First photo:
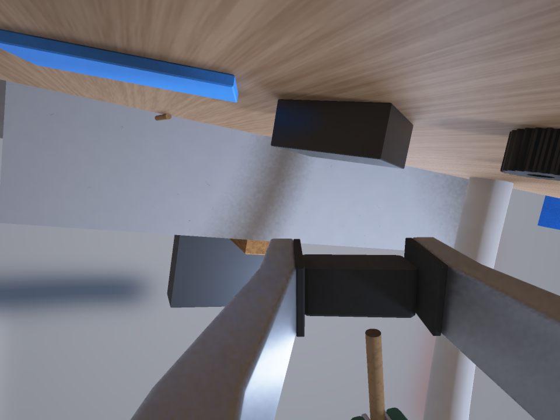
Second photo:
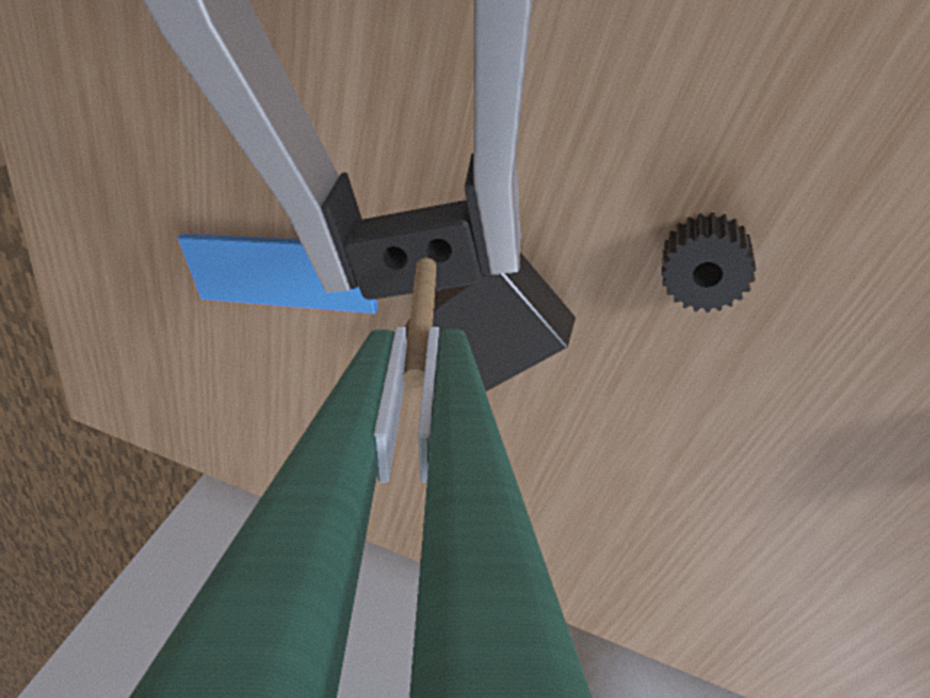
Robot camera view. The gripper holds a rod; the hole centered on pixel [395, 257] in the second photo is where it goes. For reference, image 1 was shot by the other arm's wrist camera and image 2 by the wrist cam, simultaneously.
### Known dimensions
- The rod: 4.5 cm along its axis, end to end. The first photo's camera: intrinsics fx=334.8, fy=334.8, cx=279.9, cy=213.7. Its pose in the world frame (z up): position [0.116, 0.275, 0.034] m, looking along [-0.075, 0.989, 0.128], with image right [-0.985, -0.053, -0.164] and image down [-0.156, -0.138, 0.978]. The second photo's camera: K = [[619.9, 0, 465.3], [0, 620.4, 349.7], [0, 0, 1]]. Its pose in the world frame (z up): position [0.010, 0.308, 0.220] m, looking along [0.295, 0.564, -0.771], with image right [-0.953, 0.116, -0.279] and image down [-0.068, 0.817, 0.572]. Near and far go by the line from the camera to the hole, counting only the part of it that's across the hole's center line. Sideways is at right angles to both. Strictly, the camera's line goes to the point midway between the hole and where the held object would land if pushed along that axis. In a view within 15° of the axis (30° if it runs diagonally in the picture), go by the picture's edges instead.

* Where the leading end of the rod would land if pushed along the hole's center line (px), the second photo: (431, 253)
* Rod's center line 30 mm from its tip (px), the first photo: (377, 407)
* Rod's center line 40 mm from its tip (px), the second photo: (417, 364)
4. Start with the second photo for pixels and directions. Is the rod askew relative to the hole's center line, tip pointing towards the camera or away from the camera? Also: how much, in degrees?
Towards, 2°
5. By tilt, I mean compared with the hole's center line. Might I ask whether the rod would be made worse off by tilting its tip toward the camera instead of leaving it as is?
Yes
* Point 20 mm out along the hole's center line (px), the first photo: (341, 364)
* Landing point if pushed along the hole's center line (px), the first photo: (373, 309)
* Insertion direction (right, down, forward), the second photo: [0.12, -0.56, 0.82]
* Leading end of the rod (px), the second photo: (426, 266)
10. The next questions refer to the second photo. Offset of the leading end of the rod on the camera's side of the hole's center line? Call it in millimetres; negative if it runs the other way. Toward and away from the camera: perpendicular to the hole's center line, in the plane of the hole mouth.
+6.0
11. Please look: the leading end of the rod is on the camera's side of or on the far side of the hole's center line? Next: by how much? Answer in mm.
Camera's side, 6.0 mm
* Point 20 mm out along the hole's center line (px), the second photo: (378, 292)
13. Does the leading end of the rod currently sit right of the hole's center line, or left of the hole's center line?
Right
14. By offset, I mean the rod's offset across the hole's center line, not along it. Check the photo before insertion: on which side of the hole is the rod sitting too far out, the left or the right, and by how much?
The right, 8.7 mm
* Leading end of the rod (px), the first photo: (373, 332)
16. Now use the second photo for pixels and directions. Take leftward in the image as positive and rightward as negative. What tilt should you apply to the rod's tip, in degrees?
-8°
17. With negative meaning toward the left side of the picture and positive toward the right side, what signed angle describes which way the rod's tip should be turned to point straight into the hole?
+8°
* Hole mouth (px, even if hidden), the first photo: (342, 308)
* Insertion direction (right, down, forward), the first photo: [-0.01, -0.99, -0.12]
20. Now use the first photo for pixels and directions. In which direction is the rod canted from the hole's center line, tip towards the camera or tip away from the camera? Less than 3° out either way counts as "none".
Towards
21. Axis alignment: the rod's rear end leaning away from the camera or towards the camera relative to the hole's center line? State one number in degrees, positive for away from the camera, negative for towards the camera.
+7
